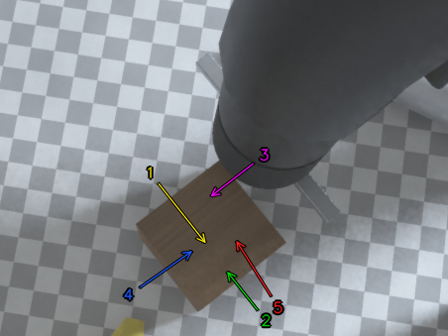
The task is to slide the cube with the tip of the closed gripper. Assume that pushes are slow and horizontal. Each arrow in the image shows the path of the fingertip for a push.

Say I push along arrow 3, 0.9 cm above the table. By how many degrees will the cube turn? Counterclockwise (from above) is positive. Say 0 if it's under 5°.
10
